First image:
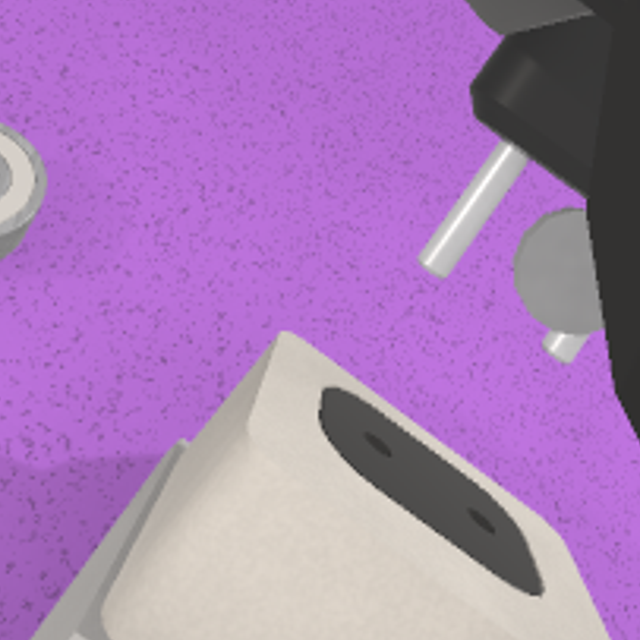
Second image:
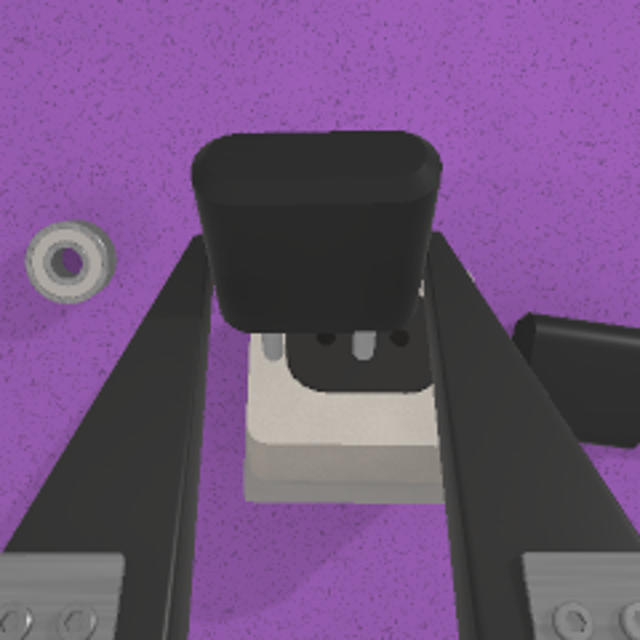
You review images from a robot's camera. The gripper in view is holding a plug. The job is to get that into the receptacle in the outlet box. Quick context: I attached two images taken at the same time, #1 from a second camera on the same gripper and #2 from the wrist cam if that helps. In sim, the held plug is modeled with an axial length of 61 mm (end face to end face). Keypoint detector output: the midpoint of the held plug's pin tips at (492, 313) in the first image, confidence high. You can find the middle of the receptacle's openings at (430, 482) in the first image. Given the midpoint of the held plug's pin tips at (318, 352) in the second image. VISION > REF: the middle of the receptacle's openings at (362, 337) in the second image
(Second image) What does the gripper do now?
Swing the plug's tail end 3.1° right, pivoting on its tip. Shift the plug 9.6 mm right and 21.0 mm to the far side. Then push it straight in.
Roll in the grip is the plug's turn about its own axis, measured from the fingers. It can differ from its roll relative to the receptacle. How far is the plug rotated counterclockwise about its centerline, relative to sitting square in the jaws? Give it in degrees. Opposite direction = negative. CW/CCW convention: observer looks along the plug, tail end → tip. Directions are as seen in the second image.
0.0
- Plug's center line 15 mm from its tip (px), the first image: (562, 213)
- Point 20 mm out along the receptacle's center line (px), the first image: (516, 368)
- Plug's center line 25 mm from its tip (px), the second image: (317, 288)
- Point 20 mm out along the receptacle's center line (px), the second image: (371, 293)
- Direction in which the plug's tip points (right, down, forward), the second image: [0.03, 0.57, 0.82]
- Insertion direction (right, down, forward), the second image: [-0.02, 0.58, 0.81]
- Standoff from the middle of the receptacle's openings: 25.7 mm
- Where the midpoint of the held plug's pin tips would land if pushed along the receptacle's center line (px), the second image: (313, 405)
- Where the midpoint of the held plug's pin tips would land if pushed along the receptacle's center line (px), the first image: (358, 487)
